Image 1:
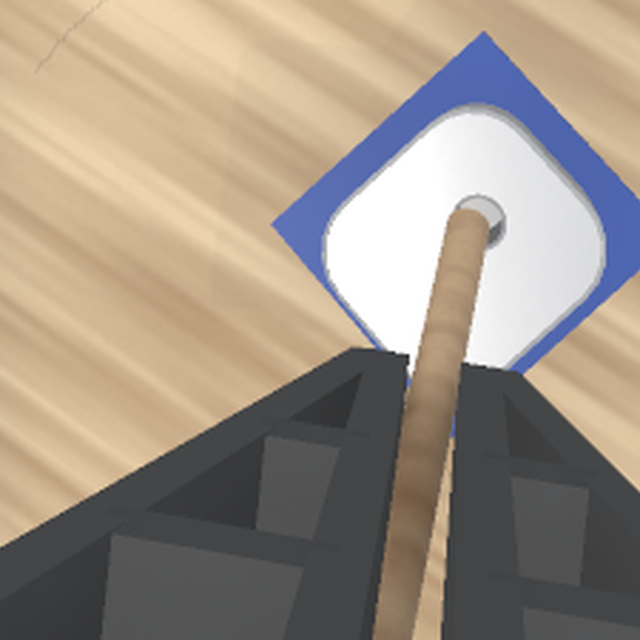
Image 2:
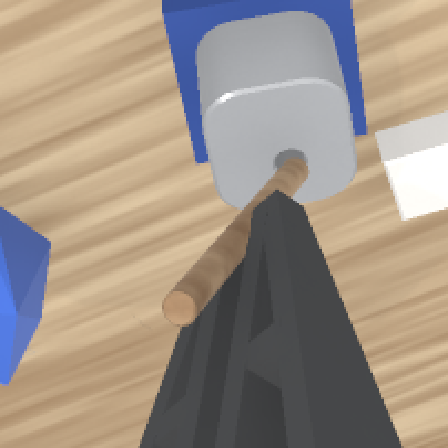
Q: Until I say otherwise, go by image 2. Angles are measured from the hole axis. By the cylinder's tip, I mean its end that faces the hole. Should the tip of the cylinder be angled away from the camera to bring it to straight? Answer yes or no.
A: no
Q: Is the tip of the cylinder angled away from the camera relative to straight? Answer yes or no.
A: yes
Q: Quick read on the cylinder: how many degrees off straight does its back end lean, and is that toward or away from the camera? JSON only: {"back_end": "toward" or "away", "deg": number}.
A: {"back_end": "toward", "deg": 28}
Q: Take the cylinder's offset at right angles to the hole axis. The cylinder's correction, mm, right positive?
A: -0.7 mm
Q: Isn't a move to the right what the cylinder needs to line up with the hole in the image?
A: No
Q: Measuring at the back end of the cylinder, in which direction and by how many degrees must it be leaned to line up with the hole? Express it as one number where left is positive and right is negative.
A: -19°
